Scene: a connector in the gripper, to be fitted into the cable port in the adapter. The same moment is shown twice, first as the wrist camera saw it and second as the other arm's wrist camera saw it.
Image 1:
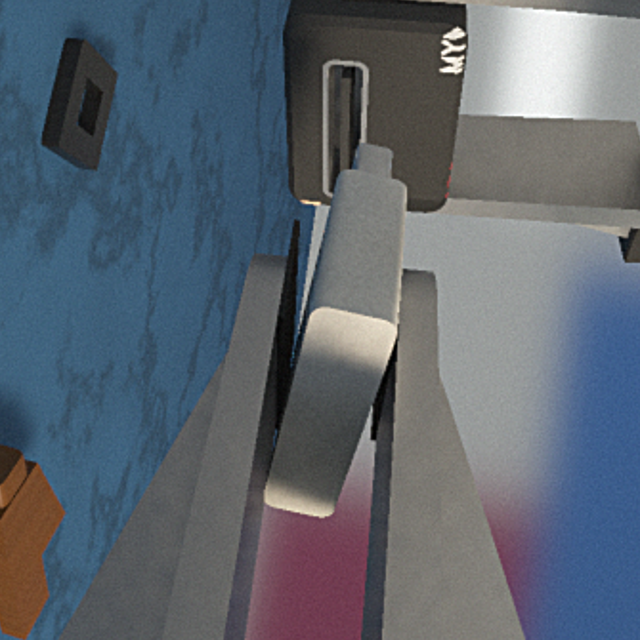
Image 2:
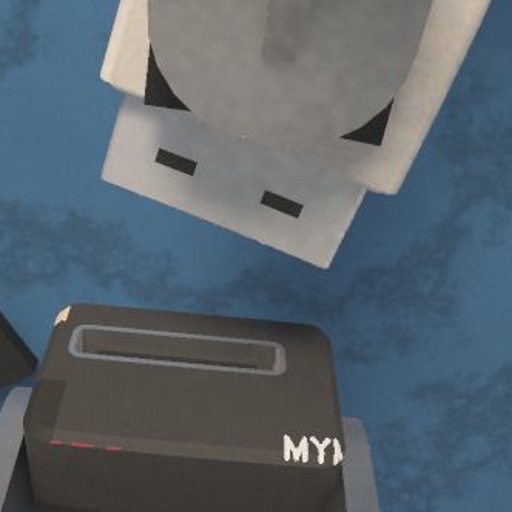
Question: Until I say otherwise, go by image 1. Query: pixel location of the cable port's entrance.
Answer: [344, 134]
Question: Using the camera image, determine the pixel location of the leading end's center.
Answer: [353, 227]
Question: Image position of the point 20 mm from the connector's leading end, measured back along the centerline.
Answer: [339, 318]
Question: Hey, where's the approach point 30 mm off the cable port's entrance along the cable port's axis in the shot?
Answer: [324, 275]
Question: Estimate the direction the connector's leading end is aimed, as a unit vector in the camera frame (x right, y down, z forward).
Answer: [0.10, -0.51, 0.85]
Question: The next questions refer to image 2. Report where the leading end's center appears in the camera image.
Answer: [216, 215]
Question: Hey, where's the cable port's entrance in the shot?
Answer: [177, 349]
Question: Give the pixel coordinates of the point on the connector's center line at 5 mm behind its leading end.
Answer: [231, 178]
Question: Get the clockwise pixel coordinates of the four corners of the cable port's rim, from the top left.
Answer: [80, 327], [278, 346], [280, 371], [73, 352]
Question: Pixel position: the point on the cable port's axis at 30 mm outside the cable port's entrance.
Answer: [193, 149]
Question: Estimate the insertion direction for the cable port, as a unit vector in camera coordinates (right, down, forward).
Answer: [-0.07, 0.77, 0.63]
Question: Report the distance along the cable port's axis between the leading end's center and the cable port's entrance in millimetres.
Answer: 23.6 mm
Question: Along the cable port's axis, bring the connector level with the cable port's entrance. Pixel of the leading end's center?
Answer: [200, 368]
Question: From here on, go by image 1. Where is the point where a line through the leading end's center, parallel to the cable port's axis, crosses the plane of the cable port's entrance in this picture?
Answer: [366, 120]
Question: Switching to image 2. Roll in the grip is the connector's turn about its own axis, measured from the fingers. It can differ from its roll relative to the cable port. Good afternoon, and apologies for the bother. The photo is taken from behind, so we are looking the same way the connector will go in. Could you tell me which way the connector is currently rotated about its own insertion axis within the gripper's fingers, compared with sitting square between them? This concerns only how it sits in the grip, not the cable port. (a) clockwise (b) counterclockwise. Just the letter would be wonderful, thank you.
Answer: a
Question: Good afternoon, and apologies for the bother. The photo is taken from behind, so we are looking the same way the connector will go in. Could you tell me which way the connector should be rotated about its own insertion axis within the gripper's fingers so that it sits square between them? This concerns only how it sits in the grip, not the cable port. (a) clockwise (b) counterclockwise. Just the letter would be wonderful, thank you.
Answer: b
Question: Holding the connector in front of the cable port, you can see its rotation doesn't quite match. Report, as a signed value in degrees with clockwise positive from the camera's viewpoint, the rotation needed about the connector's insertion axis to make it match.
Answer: -10 degrees
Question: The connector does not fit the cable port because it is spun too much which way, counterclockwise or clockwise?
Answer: clockwise
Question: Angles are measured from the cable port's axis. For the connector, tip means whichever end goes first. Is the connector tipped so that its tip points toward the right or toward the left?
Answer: Its tip points toward the left.
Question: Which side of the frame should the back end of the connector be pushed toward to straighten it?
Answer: Left
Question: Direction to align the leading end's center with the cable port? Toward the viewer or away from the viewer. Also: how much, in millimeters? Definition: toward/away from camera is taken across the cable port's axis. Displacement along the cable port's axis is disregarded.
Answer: away, 3.6 mm
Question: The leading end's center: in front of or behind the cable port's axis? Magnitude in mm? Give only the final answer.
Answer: in front, 3.6 mm
